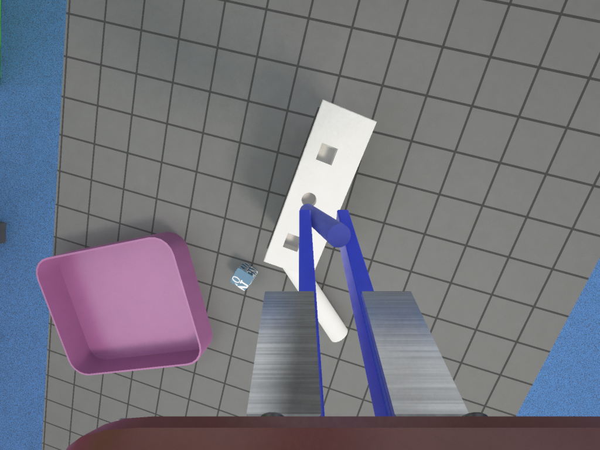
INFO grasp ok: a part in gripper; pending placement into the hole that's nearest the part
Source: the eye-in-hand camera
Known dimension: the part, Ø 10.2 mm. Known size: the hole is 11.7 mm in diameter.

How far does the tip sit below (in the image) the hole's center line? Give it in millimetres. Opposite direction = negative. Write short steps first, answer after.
Tip at (307, 211), hole at (309, 200)
Gap along the axis ≈ 40.8 mm
Pushed straight in, it lands at (305, 202)
Its miss has a component of 2.1 px toward the bottom of the picture
Scale that way ≈ 1.27 px/mm
Offset = 2.1 / 1.27 = 1.7 mm
Final answer: 1.7

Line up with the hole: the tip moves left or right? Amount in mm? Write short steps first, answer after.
Tip at (307, 211), hole at (309, 200)
Gap along the axis ≈ 40.8 mm
Pushed straight in, it lands at (305, 202)
Its miss has a component of 3.1 px left
Scale that way ≈ 1.28 px/mm
Offset = 3.1 / 1.28 = 2.4 mm
Final answer: Right, 2.4 mm

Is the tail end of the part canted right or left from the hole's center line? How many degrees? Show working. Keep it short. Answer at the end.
Tip at (307, 211)
50 mm back along its center line: (332, 230)
If it were straight, that would be at (310, 232)
The difference has a component of 22.3 px right
At about 2.24 px/mm, that's 22.3 / 2.24 = 10.0 mm
Its tail end leans asin(10.0 / 50) = 12° that way, so its tip points left
Final answer: Right, 12 degrees

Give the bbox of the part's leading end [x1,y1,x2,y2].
[299, 203, 315, 219]

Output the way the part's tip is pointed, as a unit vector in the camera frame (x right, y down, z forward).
[-0.20, -0.22, 0.95]

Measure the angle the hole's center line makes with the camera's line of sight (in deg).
8 degrees

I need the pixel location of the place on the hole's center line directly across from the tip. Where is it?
(311, 209)

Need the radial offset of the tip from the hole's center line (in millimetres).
3.0 mm
